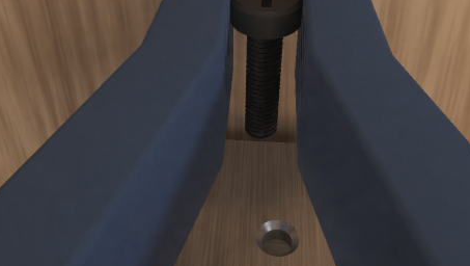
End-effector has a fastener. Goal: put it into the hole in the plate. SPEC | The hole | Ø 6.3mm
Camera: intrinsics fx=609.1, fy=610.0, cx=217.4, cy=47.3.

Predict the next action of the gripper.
Shift the fastener 4.3 mm to the right and 1.8 mm toward the viewer. Then slide it straight in.
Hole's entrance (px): [277, 237]
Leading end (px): [260, 129]
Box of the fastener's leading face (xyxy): [244, 118, 276, 140]
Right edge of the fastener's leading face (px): [276, 130]
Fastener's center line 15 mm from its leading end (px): [263, 63]
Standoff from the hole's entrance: 28.1 mm
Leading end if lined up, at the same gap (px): [284, 138]
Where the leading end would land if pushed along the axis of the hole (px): [256, 228]
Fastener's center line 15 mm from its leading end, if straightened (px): [263, 63]
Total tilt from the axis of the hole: 0 degrees
